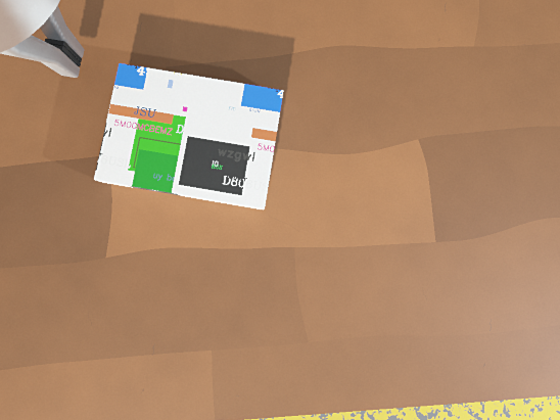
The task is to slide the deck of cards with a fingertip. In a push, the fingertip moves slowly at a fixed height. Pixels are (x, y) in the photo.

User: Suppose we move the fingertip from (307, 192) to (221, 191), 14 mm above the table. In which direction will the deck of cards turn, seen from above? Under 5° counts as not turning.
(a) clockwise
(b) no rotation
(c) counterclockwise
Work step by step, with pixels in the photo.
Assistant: In the photo, it goes mostly left.
The center of mass is at (191, 137).
The push's line passes below the center of mass.
Pushing left, below the center of mass, turns it clockwise.
Answer: a
